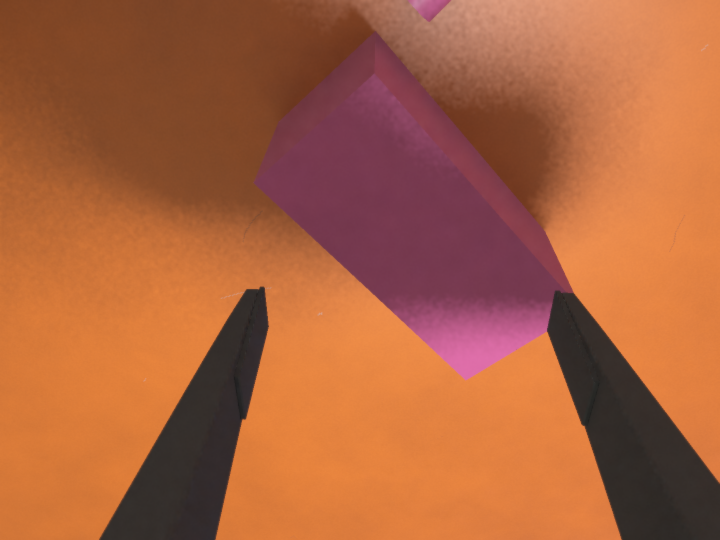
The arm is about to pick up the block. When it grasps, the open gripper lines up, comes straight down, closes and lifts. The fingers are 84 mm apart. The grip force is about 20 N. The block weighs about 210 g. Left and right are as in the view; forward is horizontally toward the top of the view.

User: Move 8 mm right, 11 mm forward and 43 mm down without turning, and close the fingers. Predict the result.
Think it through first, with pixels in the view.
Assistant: Open fingertips: (305, 208) and (548, 211)
Their height above the table: 21 mm
Way in: clear.
The fingers overlap it by 31 mm from their tips.
Width at the pads: 75 mm
Once gripped, the pads press on it about 15° from head-on.
Weight: about 210 g
Center of mass: (422, 210), 2 mm horizontally from the middle of where it's gripped
The pads can hold that.
Answer: It's held firmly, and lifts cleanly.
